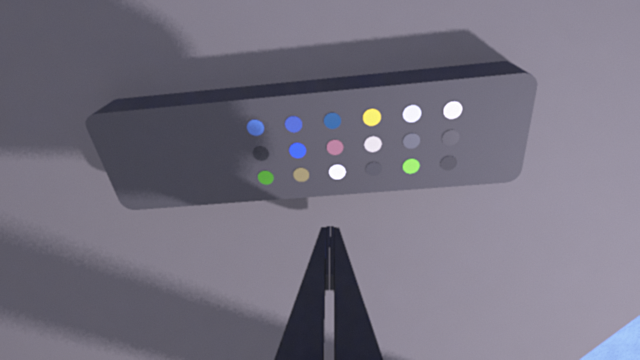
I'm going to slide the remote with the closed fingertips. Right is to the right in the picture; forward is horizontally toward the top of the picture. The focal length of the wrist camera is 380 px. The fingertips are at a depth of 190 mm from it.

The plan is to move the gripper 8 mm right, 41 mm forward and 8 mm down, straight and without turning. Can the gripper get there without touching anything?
No.

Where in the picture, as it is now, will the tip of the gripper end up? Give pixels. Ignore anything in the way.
(349, 153)
